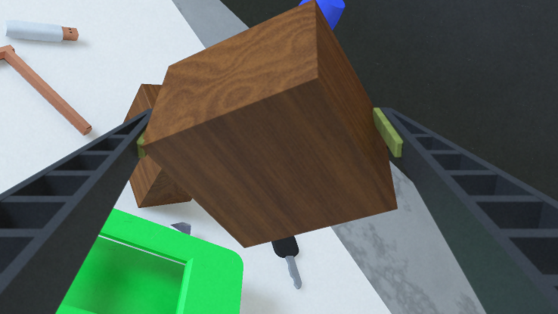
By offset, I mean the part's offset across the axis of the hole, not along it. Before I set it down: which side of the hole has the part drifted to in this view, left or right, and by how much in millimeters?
Left, 2 millimeters

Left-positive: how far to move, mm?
-2 mm

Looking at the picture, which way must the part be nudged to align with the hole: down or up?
Up

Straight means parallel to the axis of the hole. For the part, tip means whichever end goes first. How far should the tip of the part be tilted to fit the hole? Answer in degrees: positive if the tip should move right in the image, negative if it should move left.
+32°

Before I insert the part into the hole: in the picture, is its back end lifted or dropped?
Dropped

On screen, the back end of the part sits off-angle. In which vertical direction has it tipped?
Down

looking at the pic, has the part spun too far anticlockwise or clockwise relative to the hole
anticlockwise

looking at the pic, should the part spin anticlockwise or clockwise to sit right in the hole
clockwise
